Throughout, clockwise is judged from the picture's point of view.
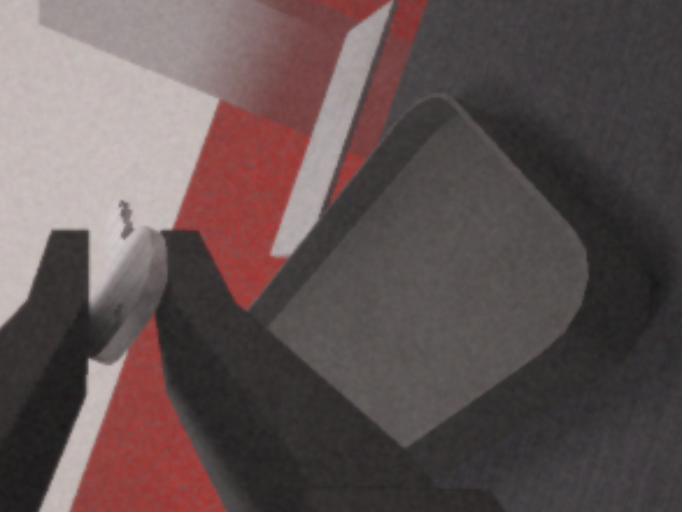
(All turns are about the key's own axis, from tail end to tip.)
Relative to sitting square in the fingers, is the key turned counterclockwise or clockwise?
Clockwise
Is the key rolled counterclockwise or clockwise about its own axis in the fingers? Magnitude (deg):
Clockwise, 29 degrees
